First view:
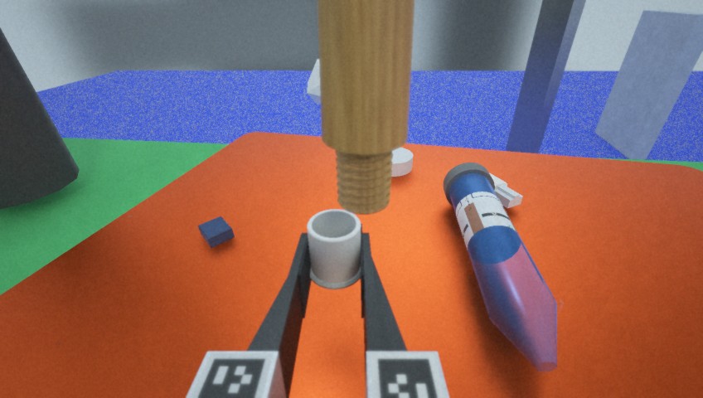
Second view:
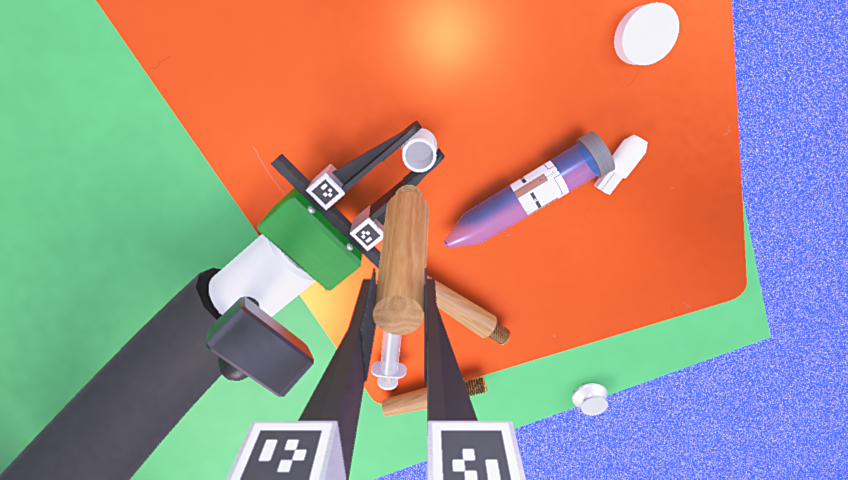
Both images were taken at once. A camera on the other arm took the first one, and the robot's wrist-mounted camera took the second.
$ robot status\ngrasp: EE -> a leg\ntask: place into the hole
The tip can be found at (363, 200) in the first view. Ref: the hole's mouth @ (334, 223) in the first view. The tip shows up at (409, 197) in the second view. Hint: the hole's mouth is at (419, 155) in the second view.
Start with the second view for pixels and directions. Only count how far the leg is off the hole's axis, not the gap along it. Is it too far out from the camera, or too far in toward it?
Too far out from the camera, 19 mm.
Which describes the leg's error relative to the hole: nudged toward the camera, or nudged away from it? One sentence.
It's nudged away from the camera.
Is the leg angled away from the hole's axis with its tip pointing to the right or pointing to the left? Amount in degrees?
Right, 0.7 degrees
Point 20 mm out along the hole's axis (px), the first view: (331, 176)
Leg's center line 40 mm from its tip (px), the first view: (365, 54)
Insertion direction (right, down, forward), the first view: [0.00, 0.84, 0.55]
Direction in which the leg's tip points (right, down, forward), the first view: [0.01, 0.83, 0.55]
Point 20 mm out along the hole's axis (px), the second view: (419, 165)
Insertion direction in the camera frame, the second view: [-0.02, -0.47, 0.88]
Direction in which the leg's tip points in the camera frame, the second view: [-0.01, -0.47, 0.88]
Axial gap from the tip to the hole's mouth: 21 mm
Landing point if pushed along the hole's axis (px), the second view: (409, 185)
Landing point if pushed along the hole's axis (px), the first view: (362, 252)
